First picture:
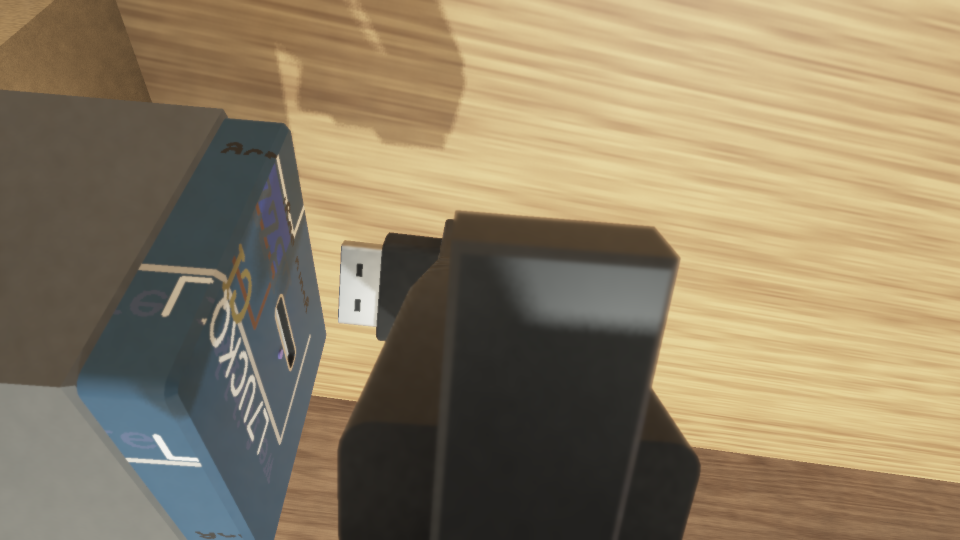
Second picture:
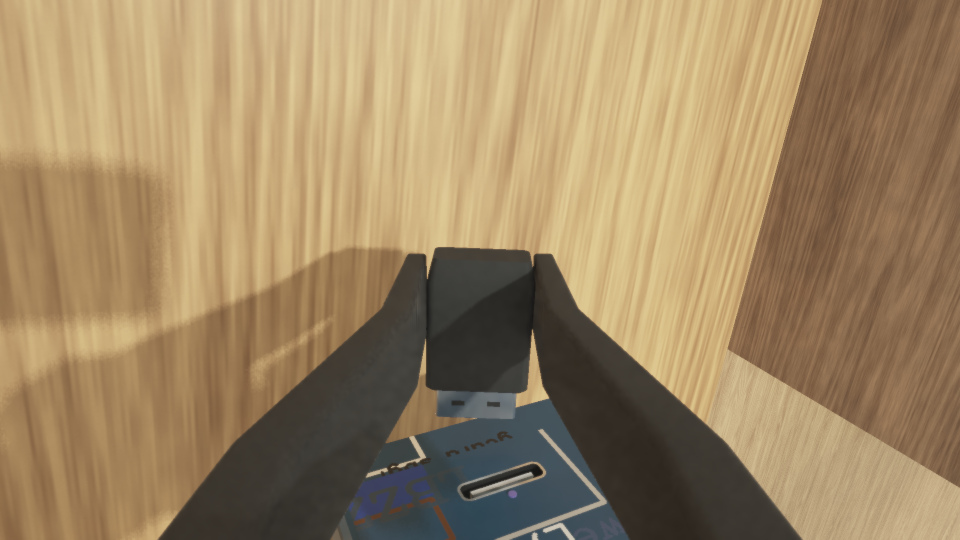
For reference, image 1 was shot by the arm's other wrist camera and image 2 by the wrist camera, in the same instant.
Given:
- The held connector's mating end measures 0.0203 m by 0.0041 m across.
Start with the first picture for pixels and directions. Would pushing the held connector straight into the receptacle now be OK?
Not yet. Roll the held connector 25 deg counterclockwise, as seen from its tail end. Move the held connector 12.5 mm down in the image and 10.0 mm toward the camera. Then slide it straight in.
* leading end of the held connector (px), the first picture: [340, 282]
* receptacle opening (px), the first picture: [285, 334]
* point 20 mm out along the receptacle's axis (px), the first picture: [379, 341]
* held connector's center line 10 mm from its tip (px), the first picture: [383, 286]
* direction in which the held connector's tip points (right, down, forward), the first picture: [-0.99, -0.11, -0.06]
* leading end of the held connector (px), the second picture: [475, 413]
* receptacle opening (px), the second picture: [502, 480]
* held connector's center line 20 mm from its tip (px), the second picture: [478, 344]
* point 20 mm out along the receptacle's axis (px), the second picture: [503, 410]
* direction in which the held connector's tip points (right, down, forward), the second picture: [-0.04, 0.93, 0.36]
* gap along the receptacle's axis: 8.7 mm
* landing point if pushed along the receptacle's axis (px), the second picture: [475, 441]
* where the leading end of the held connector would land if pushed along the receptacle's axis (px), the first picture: [303, 279]
